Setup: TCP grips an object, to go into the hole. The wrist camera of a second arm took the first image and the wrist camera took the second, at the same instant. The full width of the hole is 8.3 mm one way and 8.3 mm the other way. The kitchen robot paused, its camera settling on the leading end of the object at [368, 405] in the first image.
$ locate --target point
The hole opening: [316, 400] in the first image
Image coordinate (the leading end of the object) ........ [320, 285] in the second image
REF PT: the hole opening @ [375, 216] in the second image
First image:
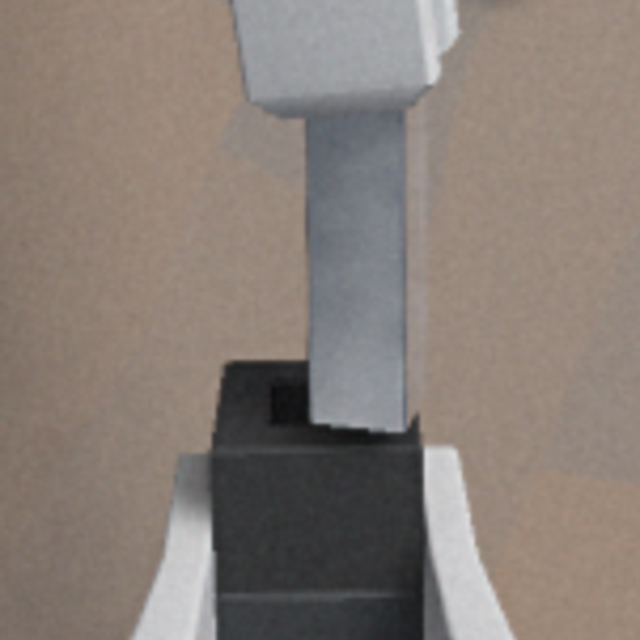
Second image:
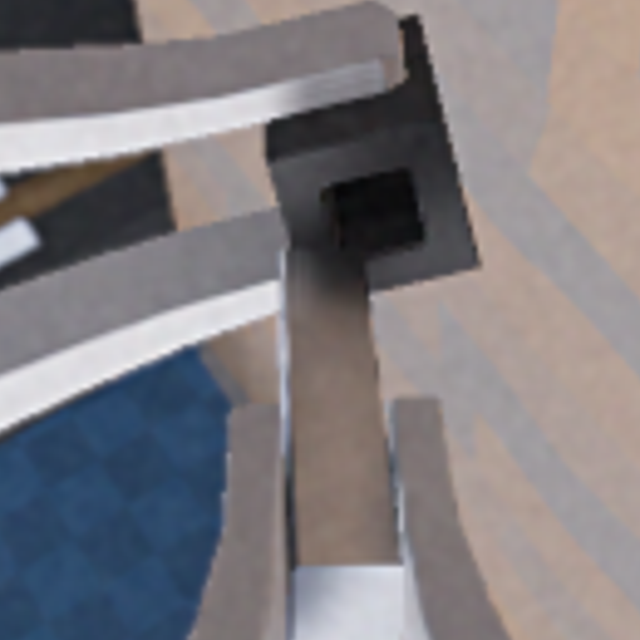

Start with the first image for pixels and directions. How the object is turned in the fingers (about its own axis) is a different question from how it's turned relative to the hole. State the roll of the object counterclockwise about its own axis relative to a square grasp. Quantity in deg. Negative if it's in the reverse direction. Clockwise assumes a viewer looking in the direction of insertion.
-4
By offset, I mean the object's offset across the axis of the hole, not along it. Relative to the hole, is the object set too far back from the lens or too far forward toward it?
Too far forward toward the lens, 6.5 mm.
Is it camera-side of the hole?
Yes.
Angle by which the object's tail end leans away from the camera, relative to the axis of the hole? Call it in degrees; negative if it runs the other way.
0
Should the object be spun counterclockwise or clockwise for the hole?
Counterclockwise
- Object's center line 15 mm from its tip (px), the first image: [366, 231]
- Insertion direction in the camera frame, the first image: [0.01, 0.98, 0.21]
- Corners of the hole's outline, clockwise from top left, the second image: [322, 189], [408, 169], [427, 242], [343, 262]
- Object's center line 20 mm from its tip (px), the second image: [331, 419]
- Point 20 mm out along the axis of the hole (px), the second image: [394, 340]
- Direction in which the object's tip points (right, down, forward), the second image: [-0.05, -0.37, 0.93]
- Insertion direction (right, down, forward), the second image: [-0.05, -0.37, 0.93]
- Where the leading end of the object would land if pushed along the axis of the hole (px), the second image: [318, 269]
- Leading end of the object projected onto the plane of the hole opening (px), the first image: [368, 435]
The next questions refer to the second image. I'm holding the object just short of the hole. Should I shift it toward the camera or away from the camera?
I should shift it toward the camera.
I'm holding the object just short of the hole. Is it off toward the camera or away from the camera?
It's off away from the camera.
